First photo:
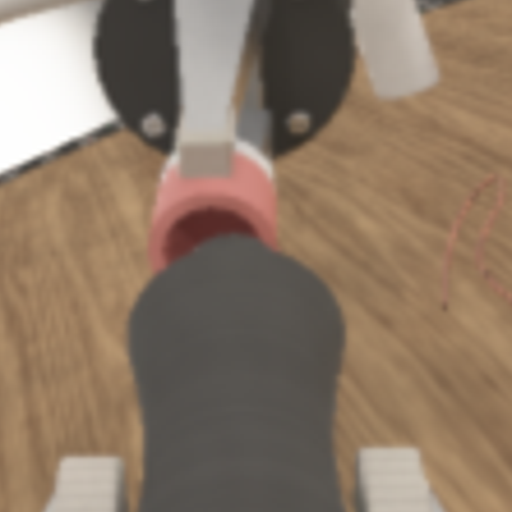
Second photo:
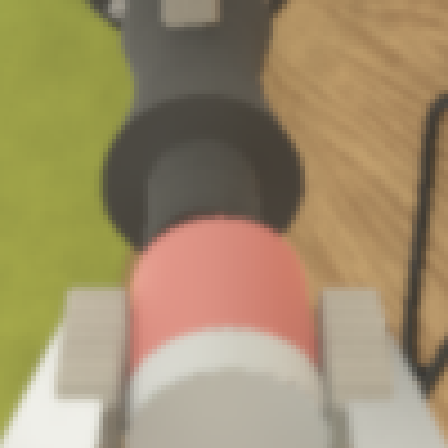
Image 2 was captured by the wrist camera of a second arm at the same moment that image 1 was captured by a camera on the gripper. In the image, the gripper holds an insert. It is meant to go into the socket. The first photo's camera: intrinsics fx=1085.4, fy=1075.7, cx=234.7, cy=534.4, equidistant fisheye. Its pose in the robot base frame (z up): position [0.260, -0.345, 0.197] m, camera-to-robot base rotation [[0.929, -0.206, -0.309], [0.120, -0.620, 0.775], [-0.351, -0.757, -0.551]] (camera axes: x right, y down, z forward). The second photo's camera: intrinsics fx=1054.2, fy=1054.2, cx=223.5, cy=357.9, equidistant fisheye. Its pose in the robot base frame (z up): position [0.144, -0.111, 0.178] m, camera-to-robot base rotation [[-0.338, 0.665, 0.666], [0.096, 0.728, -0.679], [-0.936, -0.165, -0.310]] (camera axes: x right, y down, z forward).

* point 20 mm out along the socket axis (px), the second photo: (214,194)
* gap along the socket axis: 11.2 mm
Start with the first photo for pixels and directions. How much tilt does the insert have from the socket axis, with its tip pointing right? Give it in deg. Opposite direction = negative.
-2
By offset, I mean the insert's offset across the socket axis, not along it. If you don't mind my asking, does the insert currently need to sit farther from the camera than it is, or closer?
farther
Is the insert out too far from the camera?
No
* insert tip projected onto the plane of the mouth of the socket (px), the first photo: (235,243)
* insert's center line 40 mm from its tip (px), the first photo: (239,450)
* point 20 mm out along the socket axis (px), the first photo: (207,318)
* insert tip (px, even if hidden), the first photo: (234,278)
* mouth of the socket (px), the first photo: (212,251)
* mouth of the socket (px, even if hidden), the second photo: (219,290)
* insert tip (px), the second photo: (205,257)
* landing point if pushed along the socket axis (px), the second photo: (207,314)
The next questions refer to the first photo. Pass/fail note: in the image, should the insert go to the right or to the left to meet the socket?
To the left
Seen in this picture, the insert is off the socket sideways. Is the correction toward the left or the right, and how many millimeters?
Toward the left, 3.3 mm
